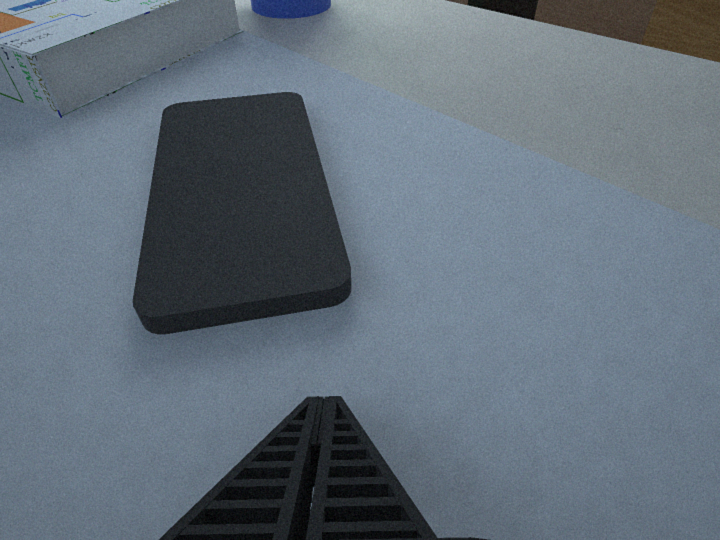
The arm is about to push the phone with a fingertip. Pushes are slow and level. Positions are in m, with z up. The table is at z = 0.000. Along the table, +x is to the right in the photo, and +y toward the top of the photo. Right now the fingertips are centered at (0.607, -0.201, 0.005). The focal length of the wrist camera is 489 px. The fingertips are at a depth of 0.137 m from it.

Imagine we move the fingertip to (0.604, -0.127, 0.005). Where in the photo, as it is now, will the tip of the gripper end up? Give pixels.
(325, 241)

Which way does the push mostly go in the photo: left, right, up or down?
up

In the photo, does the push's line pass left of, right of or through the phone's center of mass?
Right of it

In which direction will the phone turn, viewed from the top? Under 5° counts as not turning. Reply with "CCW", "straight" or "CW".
CCW

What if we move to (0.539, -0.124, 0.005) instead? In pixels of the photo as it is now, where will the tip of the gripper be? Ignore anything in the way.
(161, 236)

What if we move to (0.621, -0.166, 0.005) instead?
(373, 317)

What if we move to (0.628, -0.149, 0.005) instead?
(390, 280)
